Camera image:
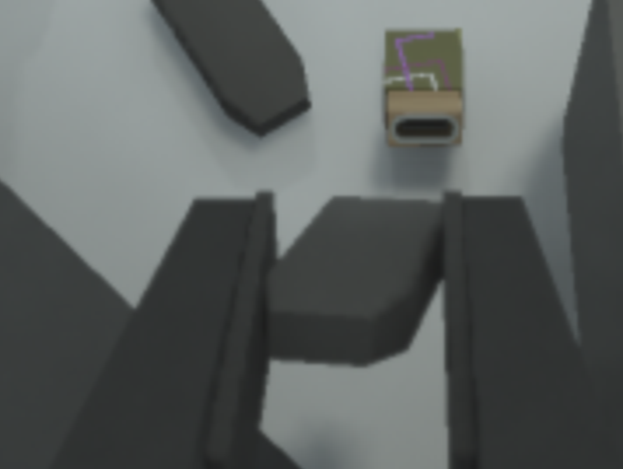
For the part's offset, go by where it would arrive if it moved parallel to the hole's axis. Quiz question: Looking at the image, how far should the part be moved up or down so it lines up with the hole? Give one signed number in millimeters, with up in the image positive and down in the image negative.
-2.3 mm
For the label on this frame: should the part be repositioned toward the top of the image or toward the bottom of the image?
Bottom
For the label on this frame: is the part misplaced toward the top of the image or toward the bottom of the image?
Top
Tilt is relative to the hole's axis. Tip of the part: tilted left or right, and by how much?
Right by 10.7°
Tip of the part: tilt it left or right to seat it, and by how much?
Left by 10.7°
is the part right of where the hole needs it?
no
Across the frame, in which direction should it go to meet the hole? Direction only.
right
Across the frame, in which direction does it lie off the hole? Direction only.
left
